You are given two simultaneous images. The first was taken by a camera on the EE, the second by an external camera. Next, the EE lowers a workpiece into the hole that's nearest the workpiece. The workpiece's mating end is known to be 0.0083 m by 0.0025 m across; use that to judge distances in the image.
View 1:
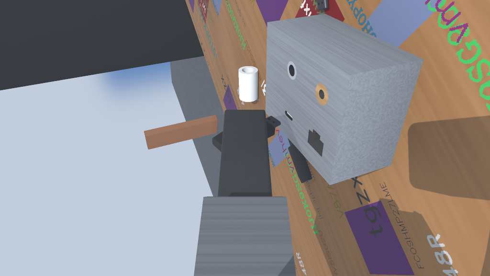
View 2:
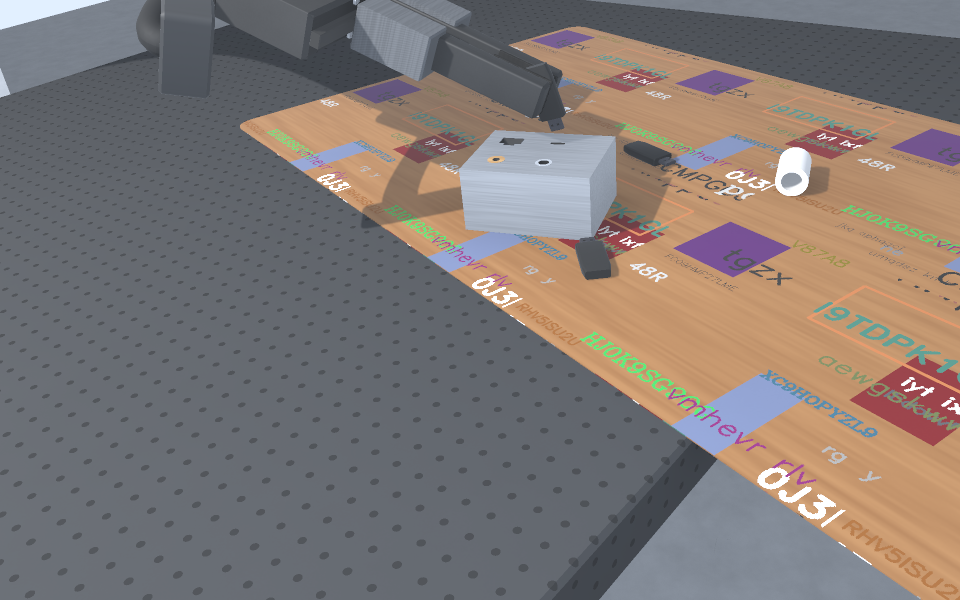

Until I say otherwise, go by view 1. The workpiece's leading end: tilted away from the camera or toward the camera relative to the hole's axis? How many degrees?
14° away
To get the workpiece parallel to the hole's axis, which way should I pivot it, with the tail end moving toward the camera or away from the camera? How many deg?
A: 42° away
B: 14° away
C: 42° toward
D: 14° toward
B
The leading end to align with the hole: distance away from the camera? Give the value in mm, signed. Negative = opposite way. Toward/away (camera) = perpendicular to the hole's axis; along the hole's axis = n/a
-0.7
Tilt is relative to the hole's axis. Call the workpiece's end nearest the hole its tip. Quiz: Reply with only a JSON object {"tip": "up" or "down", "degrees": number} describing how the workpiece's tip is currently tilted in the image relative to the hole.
{"tip": "up", "degrees": 10}
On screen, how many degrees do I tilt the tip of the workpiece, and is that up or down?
10°, down
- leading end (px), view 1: (275, 120)
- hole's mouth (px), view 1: (288, 115)
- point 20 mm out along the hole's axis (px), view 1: (254, 123)
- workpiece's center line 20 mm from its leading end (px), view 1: (247, 134)
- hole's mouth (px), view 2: (557, 143)
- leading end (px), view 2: (557, 129)
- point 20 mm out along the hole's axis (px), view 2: (556, 108)
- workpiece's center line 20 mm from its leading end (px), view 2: (545, 95)
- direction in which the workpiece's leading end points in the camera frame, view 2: [0.36, 0.84, 0.41]
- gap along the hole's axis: 7.7 mm
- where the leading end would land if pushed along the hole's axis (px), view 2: (558, 142)
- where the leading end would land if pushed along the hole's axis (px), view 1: (288, 117)
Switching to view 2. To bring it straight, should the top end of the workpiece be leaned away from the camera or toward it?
Lean it 5 degrees toward the camera.
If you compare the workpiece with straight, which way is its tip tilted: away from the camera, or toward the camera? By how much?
Toward the camera, 5 degrees
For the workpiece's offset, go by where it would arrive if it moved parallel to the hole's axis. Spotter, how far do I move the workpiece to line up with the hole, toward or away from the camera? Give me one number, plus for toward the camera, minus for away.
+0.9 mm
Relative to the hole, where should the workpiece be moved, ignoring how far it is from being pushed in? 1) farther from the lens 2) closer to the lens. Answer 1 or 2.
2
